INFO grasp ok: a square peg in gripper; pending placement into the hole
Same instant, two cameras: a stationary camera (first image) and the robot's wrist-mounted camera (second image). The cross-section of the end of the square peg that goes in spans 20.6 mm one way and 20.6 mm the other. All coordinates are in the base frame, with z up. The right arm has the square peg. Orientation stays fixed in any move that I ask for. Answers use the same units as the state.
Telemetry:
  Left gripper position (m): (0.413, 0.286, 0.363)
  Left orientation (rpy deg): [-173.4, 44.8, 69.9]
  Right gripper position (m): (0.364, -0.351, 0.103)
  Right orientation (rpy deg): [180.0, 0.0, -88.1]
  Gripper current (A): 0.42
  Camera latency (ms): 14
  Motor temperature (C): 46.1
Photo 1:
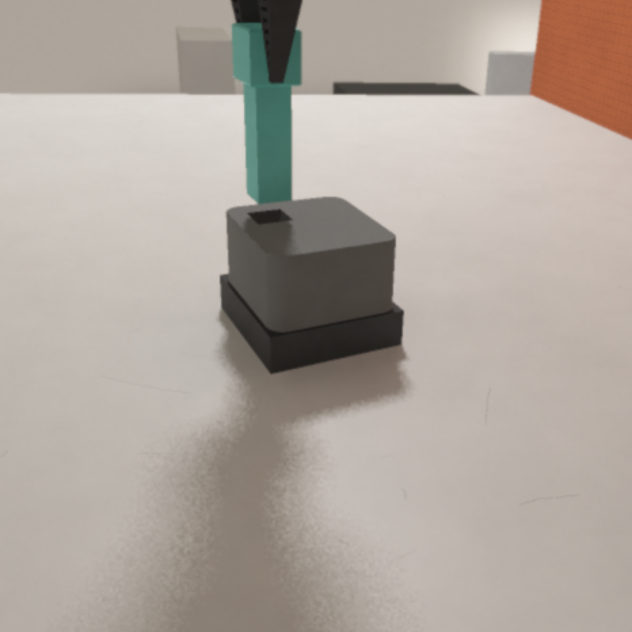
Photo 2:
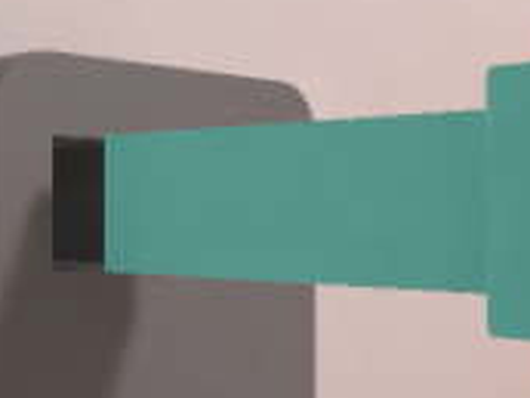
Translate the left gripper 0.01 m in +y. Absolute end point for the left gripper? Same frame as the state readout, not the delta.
(0.413, 0.296, 0.363)
